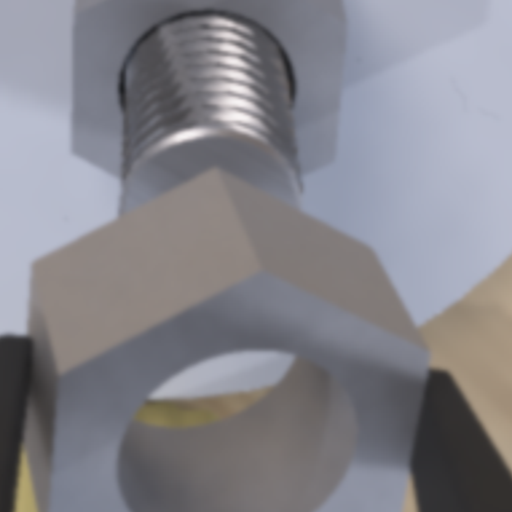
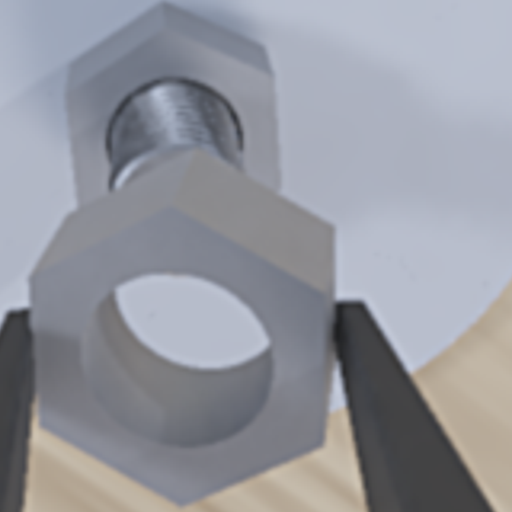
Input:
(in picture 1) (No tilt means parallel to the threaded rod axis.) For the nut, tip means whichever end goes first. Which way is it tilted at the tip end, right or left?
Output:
left
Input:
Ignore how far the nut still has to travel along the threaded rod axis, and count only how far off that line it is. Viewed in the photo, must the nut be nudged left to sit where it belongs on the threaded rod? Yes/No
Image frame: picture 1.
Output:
No
